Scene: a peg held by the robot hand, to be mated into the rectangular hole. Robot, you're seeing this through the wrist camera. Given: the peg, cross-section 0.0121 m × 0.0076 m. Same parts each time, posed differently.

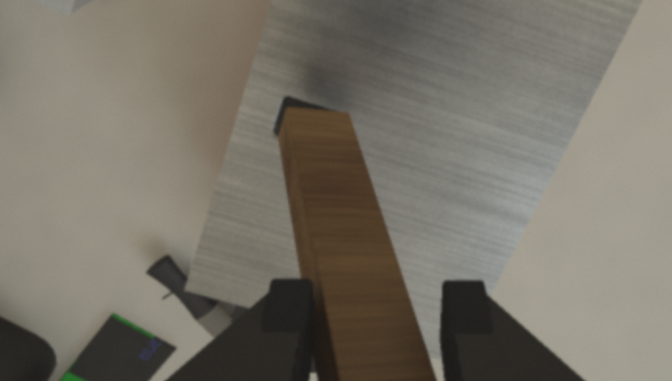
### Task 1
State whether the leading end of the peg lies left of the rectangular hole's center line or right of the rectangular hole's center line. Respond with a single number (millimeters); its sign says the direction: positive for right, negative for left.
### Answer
+1

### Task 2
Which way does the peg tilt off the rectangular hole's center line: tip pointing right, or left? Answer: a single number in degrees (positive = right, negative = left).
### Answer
-17

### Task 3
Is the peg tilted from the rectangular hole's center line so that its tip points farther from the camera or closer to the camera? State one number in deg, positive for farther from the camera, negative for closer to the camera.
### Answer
-9

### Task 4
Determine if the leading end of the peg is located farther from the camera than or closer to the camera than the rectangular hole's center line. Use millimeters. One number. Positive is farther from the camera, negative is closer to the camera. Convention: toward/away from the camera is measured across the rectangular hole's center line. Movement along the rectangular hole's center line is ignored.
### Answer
-5

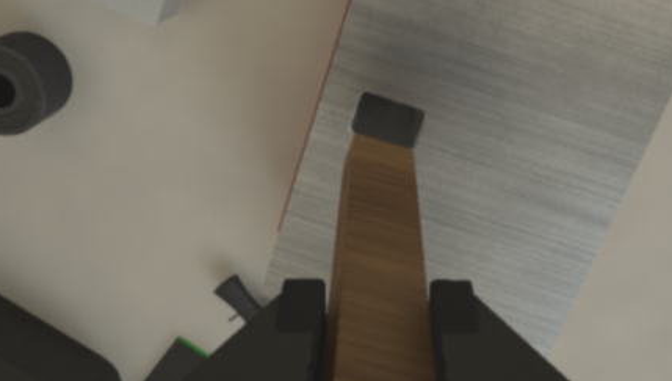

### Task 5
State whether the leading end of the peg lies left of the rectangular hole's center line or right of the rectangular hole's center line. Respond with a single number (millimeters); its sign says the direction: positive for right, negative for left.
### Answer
-1

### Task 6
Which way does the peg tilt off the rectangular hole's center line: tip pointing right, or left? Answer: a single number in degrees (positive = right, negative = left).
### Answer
-5

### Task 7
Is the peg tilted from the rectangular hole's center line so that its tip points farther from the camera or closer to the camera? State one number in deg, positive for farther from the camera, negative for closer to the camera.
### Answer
-5

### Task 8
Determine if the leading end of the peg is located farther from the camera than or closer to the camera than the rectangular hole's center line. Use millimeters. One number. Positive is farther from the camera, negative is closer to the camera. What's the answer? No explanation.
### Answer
+4

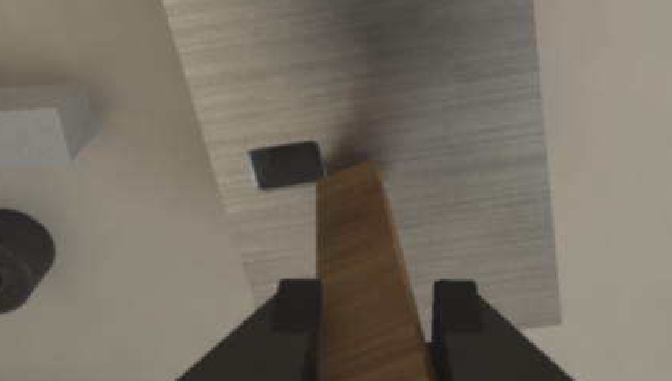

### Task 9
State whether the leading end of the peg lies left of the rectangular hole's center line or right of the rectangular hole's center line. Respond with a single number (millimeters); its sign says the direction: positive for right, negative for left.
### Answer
+13

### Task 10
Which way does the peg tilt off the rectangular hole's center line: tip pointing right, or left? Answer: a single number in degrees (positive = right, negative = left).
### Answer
-4

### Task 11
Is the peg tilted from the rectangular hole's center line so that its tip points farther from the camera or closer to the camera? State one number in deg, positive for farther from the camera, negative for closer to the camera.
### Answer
+10

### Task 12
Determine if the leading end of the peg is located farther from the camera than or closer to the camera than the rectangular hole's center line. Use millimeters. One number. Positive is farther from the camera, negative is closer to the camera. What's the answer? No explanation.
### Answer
0

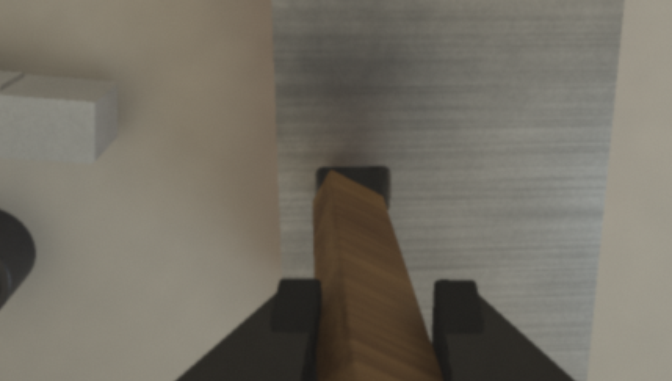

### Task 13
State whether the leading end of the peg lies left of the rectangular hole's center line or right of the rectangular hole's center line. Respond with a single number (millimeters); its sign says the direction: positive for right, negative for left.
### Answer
-1

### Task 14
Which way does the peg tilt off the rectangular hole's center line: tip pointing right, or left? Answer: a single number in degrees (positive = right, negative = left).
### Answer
-4

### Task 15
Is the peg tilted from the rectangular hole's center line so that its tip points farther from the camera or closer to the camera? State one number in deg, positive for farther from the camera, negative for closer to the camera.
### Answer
+7

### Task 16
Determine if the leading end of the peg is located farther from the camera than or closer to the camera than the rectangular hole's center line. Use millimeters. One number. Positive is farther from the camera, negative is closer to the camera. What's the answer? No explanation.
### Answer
+2

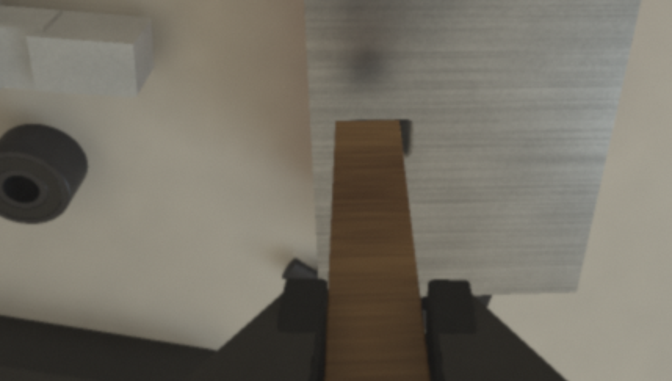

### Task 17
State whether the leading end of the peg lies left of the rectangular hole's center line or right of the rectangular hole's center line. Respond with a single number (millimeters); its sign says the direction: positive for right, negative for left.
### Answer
-2

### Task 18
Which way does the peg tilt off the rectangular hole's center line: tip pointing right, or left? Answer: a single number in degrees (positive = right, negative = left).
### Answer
0

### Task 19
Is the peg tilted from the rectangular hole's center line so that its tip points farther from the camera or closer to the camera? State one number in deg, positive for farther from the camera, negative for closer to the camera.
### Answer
0

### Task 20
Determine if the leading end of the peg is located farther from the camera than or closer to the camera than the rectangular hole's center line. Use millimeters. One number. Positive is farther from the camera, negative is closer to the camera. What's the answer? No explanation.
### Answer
-10

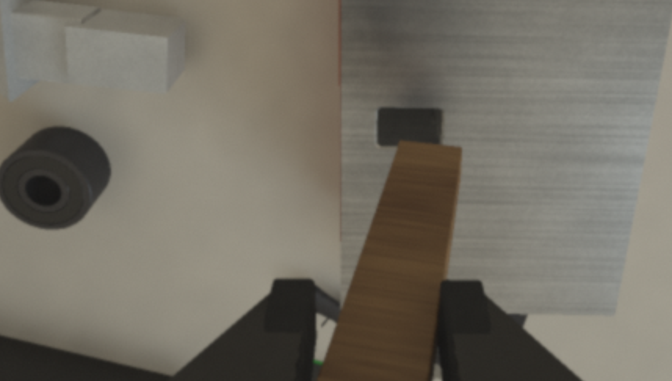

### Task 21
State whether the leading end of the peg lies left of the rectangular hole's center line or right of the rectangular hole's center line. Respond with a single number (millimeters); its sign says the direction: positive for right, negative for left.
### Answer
+3

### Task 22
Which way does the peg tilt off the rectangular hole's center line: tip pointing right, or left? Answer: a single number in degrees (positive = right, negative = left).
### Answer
+11

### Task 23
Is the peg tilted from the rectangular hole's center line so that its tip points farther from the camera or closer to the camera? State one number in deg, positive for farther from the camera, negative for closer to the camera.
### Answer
+2

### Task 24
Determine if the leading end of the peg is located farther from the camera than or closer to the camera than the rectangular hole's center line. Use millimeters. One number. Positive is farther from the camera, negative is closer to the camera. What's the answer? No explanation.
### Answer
+1

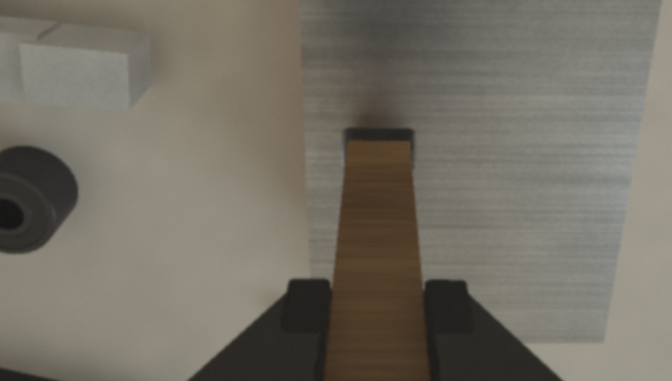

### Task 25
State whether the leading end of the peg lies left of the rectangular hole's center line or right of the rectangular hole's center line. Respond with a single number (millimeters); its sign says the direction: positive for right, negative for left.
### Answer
0

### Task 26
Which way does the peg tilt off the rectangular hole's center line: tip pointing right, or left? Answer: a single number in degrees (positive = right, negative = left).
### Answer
0

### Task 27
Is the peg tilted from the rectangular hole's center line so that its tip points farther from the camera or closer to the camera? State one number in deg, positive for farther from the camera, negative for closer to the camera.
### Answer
0

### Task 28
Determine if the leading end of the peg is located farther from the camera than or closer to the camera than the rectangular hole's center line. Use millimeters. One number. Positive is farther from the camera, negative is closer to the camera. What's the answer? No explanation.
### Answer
0

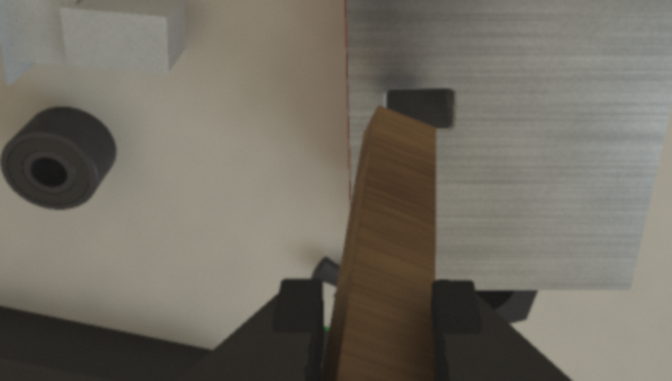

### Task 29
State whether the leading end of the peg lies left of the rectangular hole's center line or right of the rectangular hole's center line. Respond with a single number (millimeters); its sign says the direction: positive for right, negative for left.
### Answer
-4

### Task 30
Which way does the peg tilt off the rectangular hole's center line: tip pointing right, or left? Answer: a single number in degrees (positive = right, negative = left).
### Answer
+5

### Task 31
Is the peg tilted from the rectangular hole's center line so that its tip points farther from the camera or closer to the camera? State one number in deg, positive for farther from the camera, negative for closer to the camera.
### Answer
-5

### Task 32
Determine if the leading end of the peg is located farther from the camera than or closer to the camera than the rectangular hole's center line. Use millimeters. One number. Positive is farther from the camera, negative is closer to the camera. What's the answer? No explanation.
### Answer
-1
